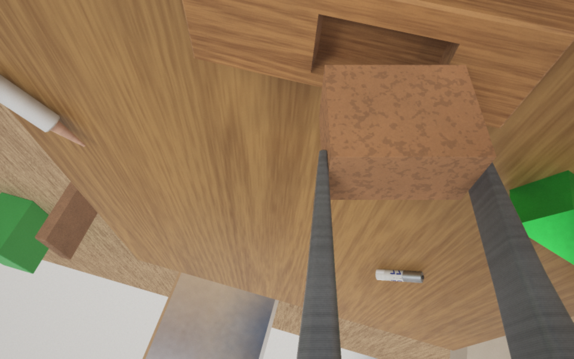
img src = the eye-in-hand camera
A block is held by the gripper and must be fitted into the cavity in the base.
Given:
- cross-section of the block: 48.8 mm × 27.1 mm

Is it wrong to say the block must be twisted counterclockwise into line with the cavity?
Yes

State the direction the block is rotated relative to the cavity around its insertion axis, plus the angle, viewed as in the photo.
counterclockwise, 3°

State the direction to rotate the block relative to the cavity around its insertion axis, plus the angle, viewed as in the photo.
clockwise, 3°

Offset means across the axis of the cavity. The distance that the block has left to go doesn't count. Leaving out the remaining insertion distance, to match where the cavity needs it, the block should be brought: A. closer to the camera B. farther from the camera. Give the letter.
A

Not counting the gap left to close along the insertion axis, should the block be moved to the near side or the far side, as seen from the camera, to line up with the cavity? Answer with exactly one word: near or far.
near

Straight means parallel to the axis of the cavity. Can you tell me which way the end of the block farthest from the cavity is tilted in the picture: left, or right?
Right

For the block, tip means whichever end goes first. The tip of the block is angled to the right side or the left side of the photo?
It is angled to the left side.

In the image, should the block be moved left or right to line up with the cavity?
Left

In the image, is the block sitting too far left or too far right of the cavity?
Right

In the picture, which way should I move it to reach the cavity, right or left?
left
